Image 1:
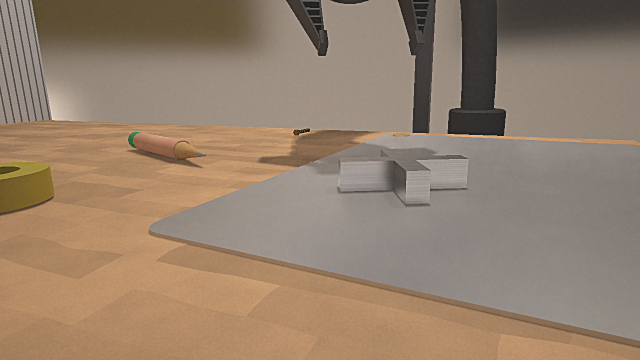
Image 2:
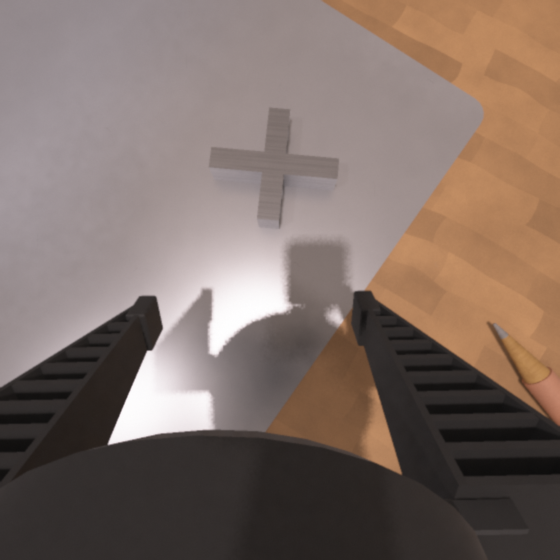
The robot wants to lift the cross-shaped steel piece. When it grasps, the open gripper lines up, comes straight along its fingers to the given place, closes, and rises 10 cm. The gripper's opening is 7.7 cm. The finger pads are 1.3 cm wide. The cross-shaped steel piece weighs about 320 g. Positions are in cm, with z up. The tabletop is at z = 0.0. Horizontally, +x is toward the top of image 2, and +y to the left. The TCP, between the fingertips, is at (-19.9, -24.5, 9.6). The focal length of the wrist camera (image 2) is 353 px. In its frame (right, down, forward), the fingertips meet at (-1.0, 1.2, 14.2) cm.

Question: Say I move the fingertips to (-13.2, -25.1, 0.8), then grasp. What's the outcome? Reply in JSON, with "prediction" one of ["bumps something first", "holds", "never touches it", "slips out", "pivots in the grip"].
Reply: {"prediction": "holds"}
